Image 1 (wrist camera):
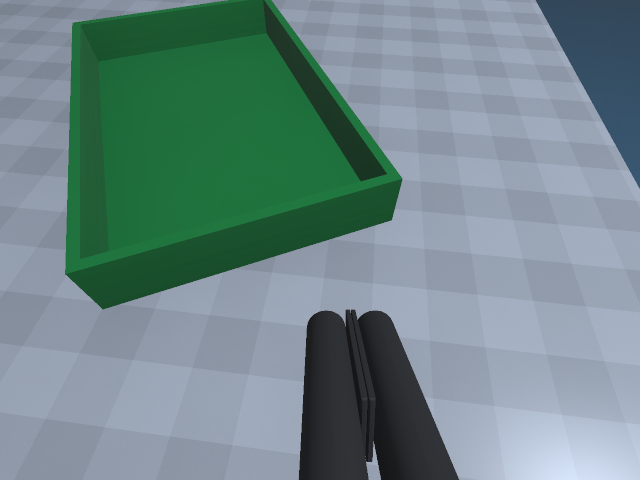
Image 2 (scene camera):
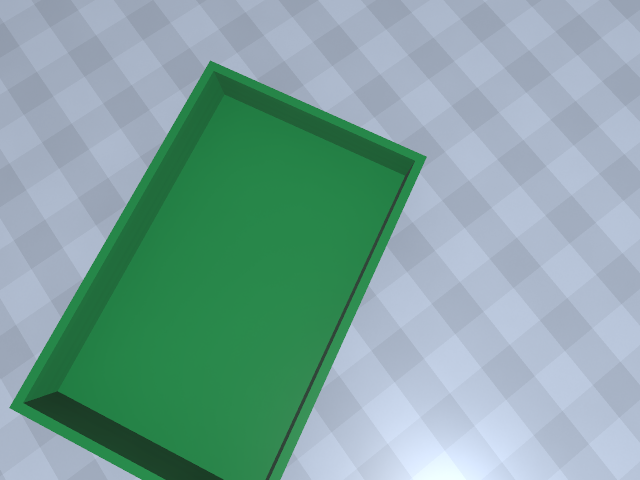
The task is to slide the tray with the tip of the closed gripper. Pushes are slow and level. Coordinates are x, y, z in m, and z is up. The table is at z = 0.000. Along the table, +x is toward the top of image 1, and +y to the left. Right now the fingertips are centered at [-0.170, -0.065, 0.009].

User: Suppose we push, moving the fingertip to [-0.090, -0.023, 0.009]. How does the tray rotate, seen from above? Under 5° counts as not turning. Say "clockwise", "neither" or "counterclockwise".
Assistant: neither

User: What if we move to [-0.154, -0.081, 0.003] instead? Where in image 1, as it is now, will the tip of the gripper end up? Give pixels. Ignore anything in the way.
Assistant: [394, 294]
